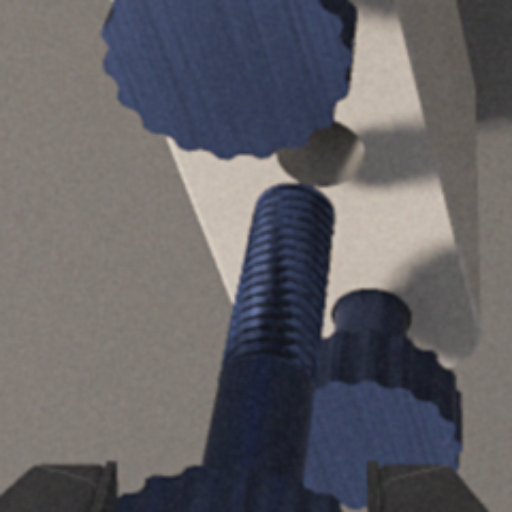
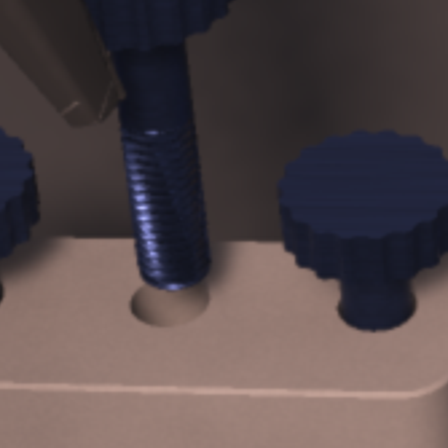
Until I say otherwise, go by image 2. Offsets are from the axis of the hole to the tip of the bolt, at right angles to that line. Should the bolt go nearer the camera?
No

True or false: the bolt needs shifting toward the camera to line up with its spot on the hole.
False

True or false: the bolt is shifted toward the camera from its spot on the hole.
True

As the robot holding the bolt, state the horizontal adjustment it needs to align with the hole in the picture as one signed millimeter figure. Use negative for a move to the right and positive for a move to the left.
+1.2 mm

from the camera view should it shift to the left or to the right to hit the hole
to the left

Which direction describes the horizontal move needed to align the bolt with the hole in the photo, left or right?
Left
